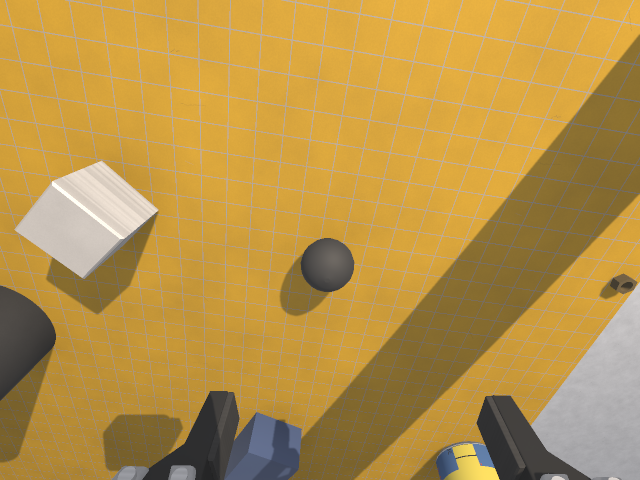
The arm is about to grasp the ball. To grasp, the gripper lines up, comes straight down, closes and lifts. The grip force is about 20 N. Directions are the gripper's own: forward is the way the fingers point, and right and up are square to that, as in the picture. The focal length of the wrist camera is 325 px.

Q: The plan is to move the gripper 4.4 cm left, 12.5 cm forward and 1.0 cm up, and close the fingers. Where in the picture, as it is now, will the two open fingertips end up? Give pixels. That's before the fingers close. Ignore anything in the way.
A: (218, 231) and (346, 231)

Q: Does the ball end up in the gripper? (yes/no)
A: no
